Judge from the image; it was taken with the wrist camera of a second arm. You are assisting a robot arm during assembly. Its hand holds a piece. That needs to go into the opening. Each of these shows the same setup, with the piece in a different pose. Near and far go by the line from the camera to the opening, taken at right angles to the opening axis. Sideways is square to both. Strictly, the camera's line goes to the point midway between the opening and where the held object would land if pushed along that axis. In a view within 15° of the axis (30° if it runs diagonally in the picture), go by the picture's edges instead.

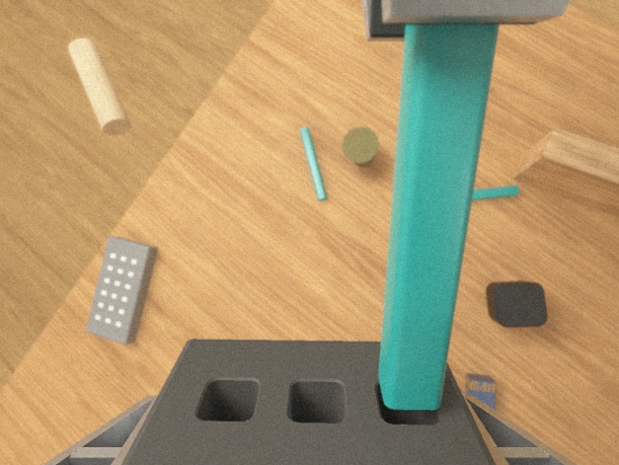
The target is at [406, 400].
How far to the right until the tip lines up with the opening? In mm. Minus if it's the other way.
0.0
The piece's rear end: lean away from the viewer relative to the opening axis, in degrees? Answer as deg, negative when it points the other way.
0
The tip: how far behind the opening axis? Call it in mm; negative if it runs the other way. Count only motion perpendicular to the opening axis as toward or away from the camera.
0.0
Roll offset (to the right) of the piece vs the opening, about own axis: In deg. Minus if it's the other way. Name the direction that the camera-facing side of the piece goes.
0
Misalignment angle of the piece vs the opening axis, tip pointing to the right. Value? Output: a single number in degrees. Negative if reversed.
0
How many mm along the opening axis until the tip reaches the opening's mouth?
1.8 mm

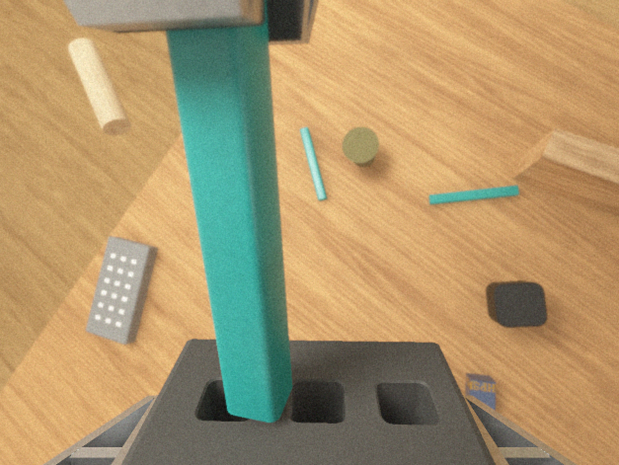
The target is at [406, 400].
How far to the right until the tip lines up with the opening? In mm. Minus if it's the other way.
21.4
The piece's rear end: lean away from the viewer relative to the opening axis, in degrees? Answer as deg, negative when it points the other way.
-3
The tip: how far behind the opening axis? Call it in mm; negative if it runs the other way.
-2.4
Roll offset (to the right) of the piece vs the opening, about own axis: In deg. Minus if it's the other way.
-14
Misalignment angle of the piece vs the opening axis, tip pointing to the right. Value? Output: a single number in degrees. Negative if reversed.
2
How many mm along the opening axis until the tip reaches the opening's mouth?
1.0 mm

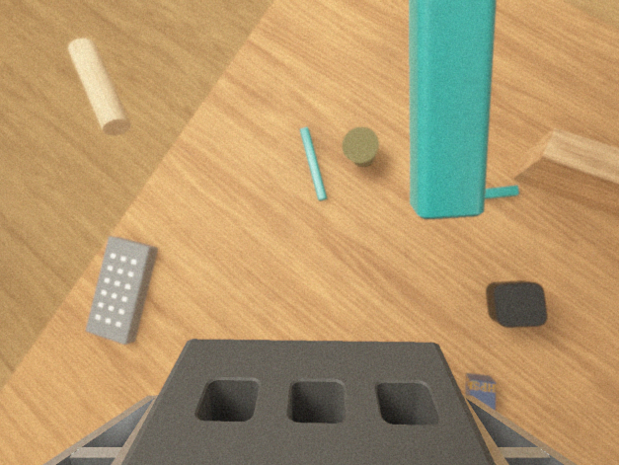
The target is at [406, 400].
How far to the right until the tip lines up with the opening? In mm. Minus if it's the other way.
-1.9
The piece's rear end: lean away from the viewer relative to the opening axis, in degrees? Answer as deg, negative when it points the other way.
0
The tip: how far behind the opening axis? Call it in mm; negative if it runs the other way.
3.4
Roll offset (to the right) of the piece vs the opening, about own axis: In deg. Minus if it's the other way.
-3
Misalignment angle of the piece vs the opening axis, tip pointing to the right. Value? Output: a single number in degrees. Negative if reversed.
6
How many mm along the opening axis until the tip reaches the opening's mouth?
28.8 mm

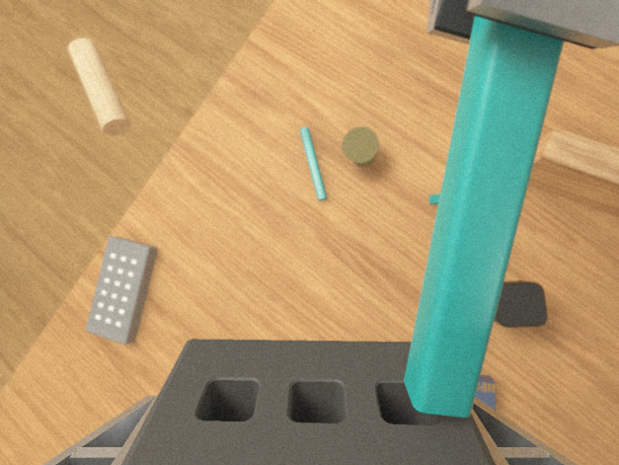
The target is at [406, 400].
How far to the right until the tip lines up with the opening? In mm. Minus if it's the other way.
-3.9
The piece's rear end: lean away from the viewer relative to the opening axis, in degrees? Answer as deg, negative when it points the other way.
8
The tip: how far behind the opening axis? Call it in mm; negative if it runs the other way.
-0.6
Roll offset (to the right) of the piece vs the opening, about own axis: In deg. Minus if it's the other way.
0
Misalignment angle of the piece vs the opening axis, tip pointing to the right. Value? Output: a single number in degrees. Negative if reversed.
-4
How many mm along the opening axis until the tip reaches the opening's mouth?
2.2 mm

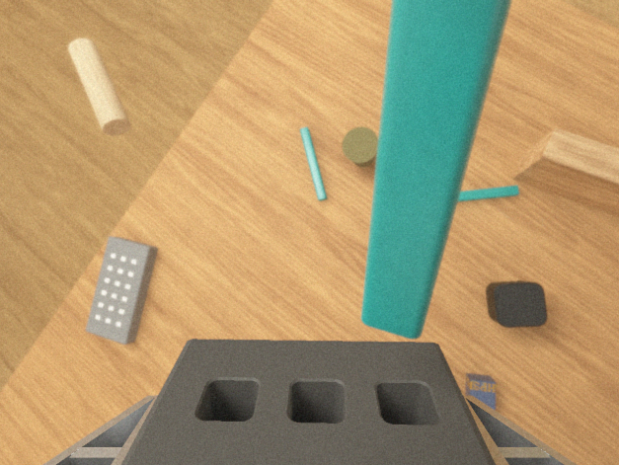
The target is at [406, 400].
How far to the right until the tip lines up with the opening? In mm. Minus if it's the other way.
2.8
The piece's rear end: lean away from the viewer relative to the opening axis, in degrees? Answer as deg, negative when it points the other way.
-18
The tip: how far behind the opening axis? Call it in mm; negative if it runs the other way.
-1.0
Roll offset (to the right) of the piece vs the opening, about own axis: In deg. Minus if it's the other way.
-21
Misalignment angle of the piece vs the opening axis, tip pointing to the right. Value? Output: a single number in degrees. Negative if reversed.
-4
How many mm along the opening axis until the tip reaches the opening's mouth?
15.5 mm

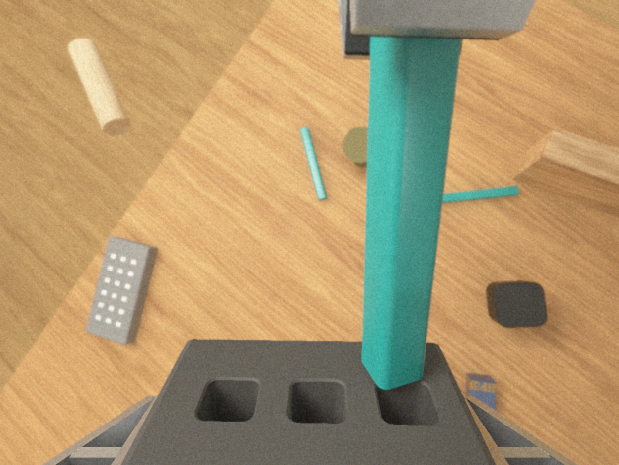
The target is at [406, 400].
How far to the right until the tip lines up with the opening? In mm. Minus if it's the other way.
2.8
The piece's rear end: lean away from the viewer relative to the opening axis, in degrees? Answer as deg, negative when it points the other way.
-4
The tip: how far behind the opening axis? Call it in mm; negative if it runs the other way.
5.7
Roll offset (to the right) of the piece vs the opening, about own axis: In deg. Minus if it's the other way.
20
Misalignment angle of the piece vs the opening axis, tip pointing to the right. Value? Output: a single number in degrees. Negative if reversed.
1
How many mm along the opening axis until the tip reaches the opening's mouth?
0.5 mm

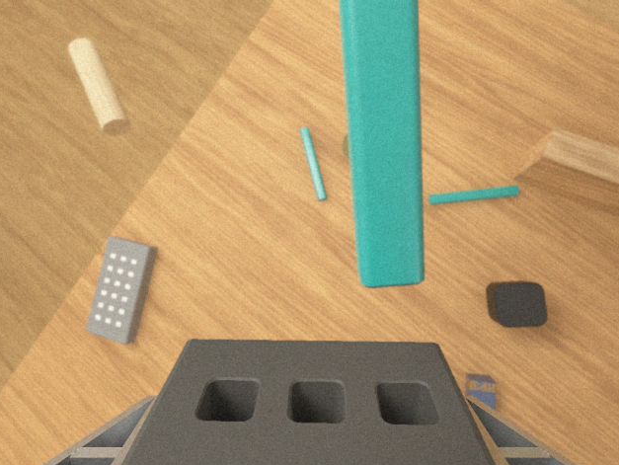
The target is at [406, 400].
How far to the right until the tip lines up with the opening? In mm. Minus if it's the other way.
3.9
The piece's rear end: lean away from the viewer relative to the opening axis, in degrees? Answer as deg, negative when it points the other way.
5
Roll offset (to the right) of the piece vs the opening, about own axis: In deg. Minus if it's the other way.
0
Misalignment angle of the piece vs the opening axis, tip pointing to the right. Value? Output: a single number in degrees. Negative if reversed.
7
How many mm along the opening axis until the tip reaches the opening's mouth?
20.5 mm

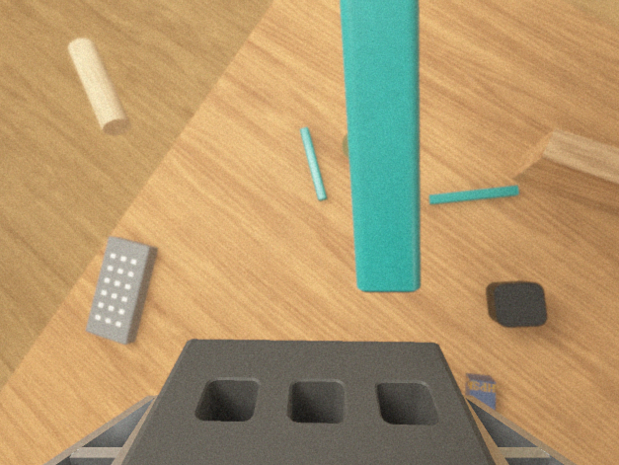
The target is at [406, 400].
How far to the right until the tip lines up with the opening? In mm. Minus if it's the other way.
4.0
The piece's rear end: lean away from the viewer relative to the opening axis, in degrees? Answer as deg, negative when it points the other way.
2
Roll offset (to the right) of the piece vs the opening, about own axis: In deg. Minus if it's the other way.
-9
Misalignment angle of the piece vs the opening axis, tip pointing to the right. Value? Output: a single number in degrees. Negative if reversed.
6
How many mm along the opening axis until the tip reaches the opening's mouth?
19.8 mm
